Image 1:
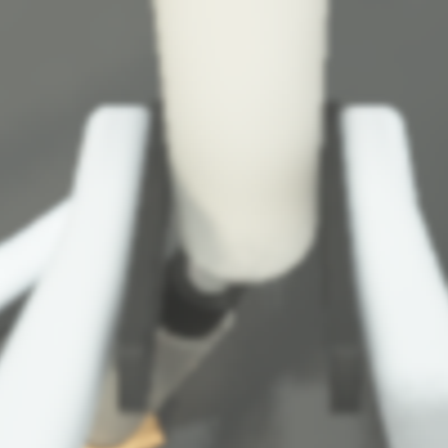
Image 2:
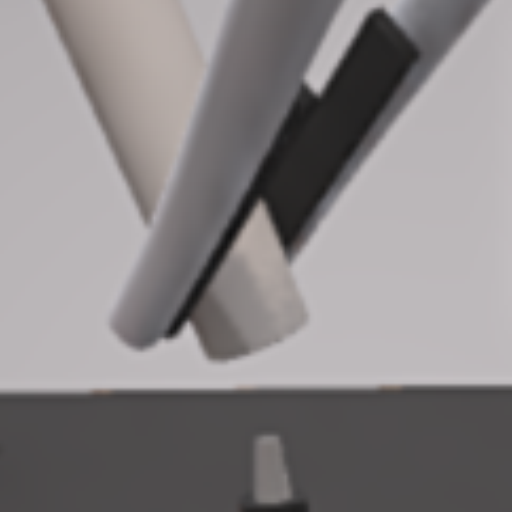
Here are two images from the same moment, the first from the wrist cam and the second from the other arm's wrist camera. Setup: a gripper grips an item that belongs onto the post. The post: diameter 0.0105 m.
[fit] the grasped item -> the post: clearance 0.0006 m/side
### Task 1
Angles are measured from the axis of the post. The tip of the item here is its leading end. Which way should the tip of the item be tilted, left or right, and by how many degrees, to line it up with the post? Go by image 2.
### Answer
Left, 18 degrees
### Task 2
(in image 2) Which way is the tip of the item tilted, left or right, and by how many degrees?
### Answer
Right, 18 degrees
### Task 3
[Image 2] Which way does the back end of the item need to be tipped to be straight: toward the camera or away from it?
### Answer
The back end needs to be tipped away from the camera.
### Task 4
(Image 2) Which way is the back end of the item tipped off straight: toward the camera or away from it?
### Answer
The back end is tipped toward the camera.
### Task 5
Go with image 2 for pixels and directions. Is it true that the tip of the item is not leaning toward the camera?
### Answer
Yes
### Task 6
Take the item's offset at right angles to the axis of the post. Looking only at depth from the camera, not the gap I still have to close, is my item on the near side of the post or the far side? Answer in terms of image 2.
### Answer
It's on the near side.
